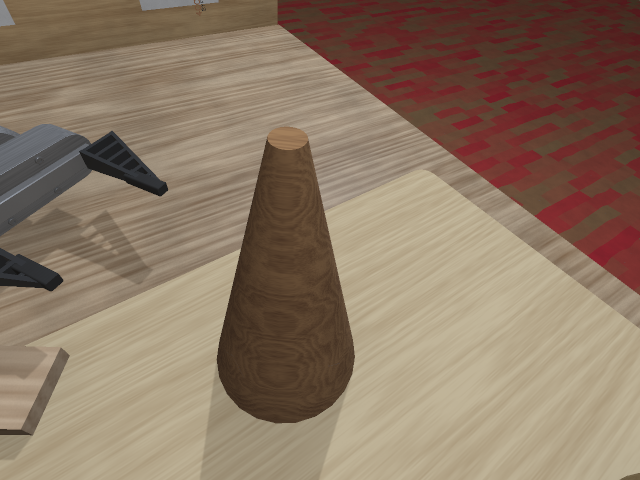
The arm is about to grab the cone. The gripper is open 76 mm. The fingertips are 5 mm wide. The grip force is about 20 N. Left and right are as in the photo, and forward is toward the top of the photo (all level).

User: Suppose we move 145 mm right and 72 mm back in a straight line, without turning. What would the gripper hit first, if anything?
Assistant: The cone
